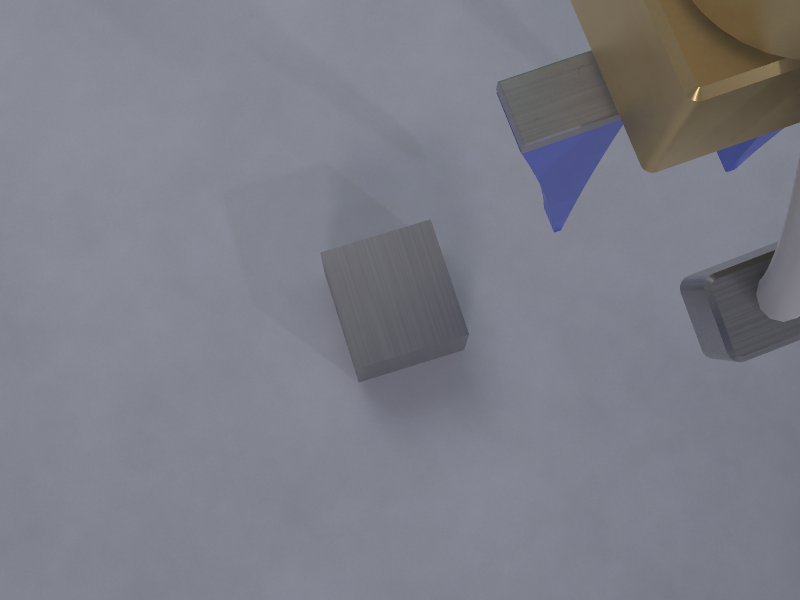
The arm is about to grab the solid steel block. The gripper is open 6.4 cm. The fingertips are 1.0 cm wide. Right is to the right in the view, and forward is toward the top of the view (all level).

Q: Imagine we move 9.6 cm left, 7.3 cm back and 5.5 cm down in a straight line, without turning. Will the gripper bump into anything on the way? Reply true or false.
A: true
